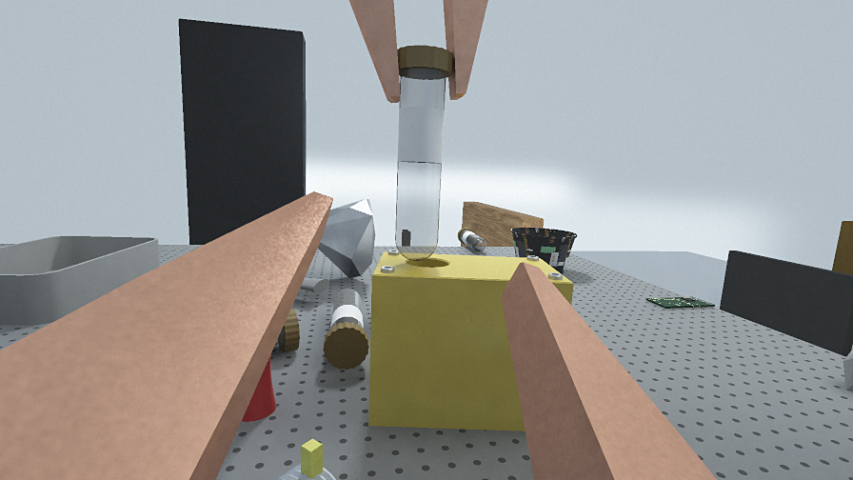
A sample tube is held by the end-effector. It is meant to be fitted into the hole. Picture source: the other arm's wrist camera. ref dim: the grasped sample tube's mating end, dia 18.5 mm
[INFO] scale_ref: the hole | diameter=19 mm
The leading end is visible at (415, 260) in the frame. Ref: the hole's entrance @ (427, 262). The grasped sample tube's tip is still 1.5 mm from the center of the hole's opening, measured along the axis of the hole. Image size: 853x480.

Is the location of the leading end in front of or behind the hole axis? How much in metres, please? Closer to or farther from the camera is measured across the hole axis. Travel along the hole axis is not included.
In front, 0.0041 m
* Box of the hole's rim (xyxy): [406, 257, 448, 267]
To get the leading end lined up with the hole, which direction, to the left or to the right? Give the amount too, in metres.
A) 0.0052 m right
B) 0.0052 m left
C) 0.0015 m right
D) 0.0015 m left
A
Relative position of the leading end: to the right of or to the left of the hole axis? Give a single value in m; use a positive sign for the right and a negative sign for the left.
-0.0052
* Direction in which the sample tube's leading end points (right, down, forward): [-0.04, 0.99, 0.16]
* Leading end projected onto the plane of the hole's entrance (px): (415, 263)
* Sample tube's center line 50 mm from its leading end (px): (420, 141)
